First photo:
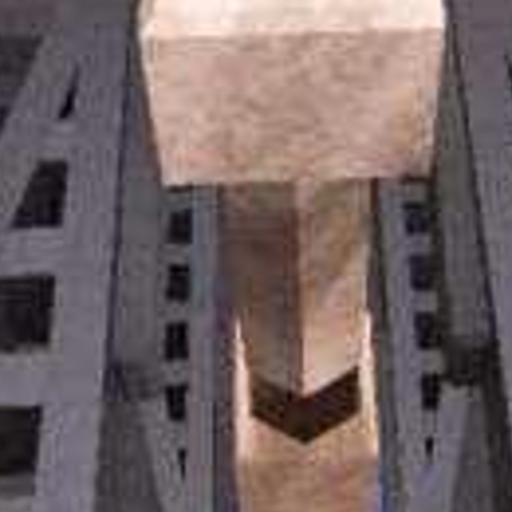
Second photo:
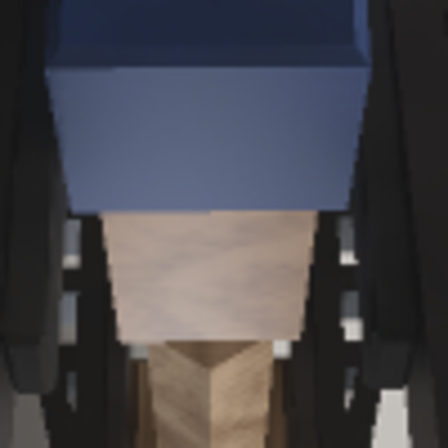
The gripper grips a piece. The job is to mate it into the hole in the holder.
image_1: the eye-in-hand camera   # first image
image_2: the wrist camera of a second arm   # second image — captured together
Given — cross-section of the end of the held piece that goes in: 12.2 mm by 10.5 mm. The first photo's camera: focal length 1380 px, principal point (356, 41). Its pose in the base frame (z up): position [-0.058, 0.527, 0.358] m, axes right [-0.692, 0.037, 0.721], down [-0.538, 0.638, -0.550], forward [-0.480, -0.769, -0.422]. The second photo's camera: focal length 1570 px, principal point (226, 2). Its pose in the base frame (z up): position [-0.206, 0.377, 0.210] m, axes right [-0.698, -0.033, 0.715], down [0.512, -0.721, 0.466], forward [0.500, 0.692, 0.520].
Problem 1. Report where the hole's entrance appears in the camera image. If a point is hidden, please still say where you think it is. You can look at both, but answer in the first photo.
(304, 382)
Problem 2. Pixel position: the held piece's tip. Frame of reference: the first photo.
(302, 333)
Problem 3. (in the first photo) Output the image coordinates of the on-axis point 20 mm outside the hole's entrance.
(300, 280)
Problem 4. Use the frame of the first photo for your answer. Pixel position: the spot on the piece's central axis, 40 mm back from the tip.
(293, 60)
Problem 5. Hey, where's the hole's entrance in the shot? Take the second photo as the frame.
(209, 248)
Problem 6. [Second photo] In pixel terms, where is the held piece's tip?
(209, 298)
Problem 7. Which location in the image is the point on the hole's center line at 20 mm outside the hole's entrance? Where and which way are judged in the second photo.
(210, 339)
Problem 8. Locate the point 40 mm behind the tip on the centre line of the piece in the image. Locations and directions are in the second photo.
(210, 441)
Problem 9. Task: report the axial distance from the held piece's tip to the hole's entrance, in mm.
10 mm
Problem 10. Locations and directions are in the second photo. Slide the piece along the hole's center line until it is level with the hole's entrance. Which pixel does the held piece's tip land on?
(209, 248)
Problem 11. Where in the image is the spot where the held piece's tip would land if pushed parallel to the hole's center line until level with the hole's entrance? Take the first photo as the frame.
(304, 382)
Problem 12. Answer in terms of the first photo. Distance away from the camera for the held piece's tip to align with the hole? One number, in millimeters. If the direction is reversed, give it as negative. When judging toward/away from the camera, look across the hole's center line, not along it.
0
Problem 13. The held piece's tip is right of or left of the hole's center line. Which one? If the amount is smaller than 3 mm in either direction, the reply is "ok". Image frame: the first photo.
ok
